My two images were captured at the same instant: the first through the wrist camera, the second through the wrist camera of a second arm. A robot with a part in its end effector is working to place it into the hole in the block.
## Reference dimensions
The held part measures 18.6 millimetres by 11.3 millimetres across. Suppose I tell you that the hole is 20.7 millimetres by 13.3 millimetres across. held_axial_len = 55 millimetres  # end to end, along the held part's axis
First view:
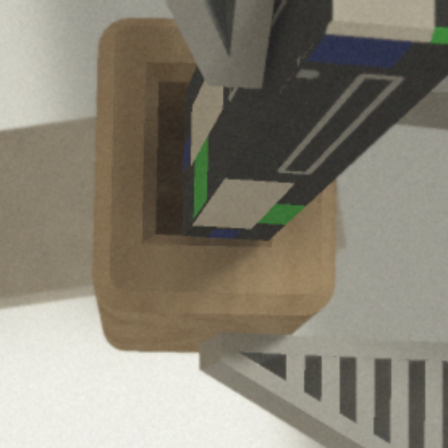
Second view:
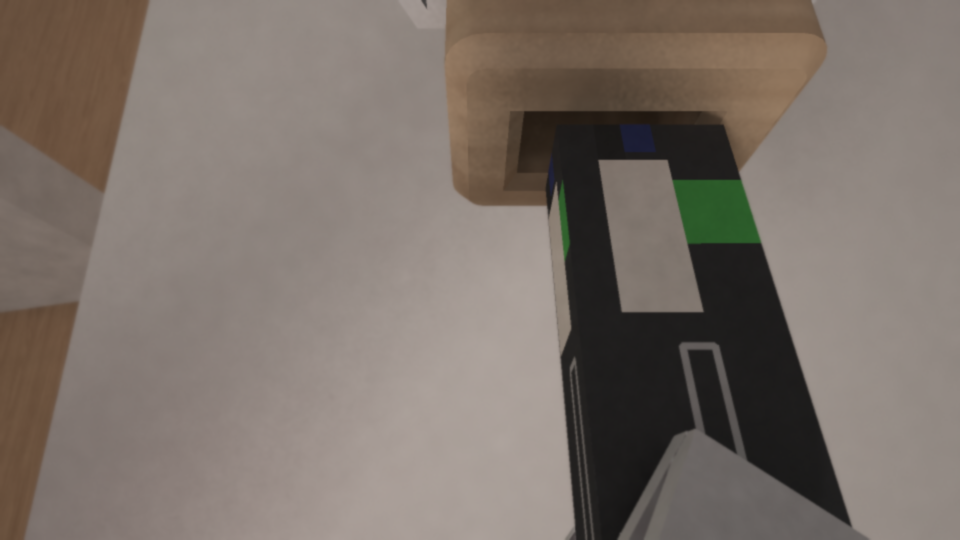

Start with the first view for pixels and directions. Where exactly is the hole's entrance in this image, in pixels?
x=208, y=154

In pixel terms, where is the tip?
x=225, y=168

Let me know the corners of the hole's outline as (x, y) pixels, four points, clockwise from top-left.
x=159, y=75, x=260, y=77, x=258, y=233, x=155, y=231

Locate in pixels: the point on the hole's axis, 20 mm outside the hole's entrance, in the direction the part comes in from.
x=224, y=89

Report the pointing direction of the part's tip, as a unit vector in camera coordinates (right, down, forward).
[-0.12, 0.04, 0.99]

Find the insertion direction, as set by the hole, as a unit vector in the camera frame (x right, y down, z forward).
[0.00, 0.05, 1.00]

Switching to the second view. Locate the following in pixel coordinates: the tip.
x=627, y=154

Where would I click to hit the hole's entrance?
x=603, y=155

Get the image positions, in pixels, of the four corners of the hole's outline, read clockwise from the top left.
x=524, y=121, x=705, y=121, x=669, y=184, x=517, y=184

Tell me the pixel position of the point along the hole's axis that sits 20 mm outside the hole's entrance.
x=620, y=306

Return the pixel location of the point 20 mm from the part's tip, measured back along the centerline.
x=655, y=303

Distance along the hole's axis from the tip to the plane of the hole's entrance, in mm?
1 mm

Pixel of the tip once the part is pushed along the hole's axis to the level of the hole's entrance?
x=626, y=144

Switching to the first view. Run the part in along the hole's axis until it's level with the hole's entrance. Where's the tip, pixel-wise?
x=224, y=171

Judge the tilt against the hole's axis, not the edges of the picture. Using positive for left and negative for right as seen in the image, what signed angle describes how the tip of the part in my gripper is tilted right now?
7°

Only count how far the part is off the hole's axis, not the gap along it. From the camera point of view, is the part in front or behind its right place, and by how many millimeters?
In front, 2 mm

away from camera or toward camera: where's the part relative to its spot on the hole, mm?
toward camera, 2 mm

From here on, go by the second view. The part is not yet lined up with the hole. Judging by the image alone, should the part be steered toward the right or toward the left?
Toward the left

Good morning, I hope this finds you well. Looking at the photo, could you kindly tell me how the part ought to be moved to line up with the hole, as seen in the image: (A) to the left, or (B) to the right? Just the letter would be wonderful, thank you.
A

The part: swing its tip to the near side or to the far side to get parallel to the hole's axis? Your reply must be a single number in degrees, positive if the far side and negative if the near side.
-6

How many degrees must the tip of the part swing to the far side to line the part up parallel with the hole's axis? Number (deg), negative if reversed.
-6
